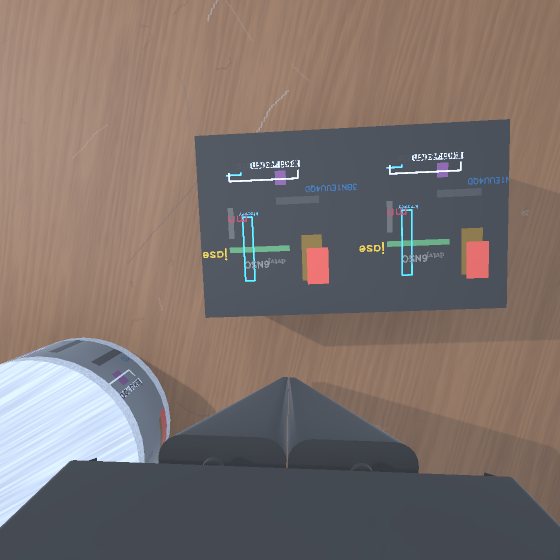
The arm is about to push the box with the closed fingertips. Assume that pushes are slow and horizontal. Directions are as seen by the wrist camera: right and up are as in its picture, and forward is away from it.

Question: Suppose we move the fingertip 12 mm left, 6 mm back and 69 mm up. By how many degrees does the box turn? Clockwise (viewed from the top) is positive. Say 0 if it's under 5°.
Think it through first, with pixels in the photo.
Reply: The push goes from (288, 389) to (261, 235).
In the photo, it goes mostly up.
The center of mass is at (341, 227).
The push's line passes left of the center of mass.
Pushing up, left of the center of mass, turns it clockwise.
Answer: 32
